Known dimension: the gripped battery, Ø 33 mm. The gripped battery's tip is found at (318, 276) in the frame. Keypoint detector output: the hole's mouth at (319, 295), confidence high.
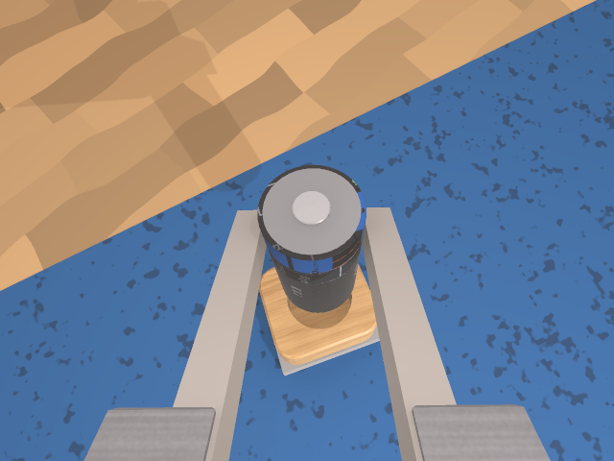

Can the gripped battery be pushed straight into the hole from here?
Yes. It's lined up and straight, so slide it straight in.
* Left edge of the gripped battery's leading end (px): (281, 278)
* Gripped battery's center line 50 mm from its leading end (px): (313, 225)
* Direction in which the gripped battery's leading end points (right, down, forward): [0.05, 0.47, 0.88]
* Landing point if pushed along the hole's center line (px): (319, 295)
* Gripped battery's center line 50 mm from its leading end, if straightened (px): (315, 221)
